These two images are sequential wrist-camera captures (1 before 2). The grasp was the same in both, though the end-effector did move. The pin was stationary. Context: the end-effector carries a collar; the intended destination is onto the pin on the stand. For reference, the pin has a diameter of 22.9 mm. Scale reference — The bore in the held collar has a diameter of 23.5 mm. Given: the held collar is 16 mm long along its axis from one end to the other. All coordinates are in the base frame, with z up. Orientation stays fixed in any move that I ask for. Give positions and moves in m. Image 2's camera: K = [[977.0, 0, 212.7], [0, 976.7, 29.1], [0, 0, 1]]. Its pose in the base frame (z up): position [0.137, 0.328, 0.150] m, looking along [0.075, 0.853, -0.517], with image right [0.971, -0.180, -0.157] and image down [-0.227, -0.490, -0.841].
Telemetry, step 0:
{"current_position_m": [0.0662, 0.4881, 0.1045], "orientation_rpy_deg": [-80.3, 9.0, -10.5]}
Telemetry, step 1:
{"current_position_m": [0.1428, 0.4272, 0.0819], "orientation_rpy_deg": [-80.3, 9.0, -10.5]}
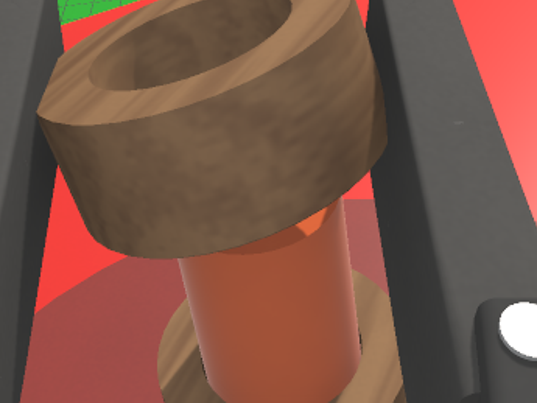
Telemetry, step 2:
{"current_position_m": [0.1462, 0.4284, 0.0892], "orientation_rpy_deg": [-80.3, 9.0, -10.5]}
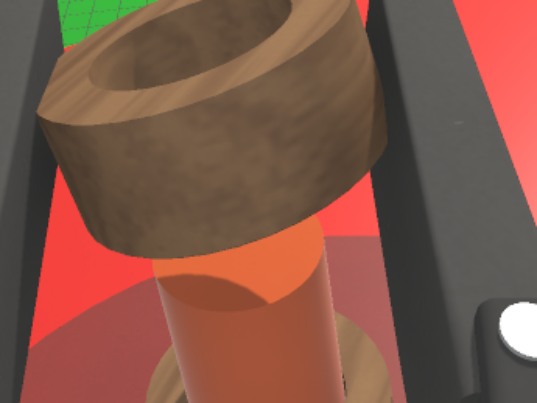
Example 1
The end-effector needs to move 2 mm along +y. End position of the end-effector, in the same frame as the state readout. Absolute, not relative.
[0.1462, 0.4304, 0.0892]
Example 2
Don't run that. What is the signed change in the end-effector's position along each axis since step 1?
[0.0034, 0.0012, 0.0073]
